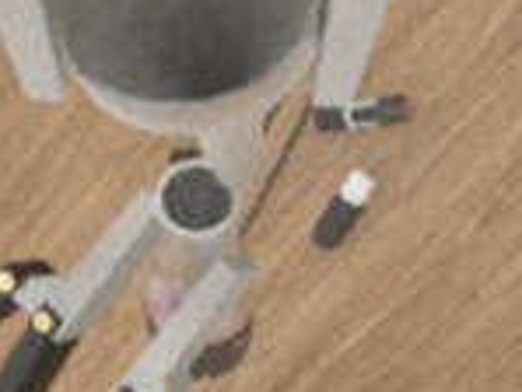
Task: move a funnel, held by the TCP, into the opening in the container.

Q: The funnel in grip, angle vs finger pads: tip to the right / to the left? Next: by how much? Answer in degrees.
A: Right, 7 degrees
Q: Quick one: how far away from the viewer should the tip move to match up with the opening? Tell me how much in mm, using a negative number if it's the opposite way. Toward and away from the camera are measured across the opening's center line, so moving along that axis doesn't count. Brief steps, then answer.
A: Tip at [240, 164], opening at [197, 198]
Gap along the axis ≈ 9.5 mm
Pushed straight in, it lands at [239, 183]
Its miss has a component of 16.0 px away from the viewer
Scale that way ≈ 4.04 px/mm
Offset = 16.0 / 4.04 = 4.0 mm
Answer: -4.0
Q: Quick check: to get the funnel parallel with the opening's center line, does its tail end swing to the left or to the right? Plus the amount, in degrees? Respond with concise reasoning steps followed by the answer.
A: Tip at [240, 164]
50 mm back along its center line: [210, 68]
If it were straight, that would be at [248, 39]
The difference has a component of 37.6 px to the left
At about 5.8 px/mm, that's 37.6 / 5.8 = 6.5 mm
Its tail end leans asin(6.5 / 50) = 7° that way, so its tip points to the right
Answer: Right, 7 degrees
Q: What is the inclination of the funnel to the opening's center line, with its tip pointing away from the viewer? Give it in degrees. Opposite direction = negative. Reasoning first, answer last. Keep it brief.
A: If it were straight, the funnel would be seen about 26° from end-on
It's seen about 20° from end-on
Its tail end leans 26 - 20 = 6° toward the viewer, so its tip points away from the viewer
Answer: 6
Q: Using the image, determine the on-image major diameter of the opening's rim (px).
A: 73 px
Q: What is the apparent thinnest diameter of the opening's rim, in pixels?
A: 66 px
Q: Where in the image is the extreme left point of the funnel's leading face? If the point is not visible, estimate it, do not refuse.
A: [213, 165]
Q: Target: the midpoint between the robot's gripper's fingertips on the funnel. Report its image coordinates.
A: [190, 62]
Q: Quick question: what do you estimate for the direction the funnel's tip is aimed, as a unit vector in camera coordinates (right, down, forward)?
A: [0.12, 0.37, 0.92]
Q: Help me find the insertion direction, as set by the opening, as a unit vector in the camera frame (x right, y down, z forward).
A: [-0.01, 0.47, 0.88]
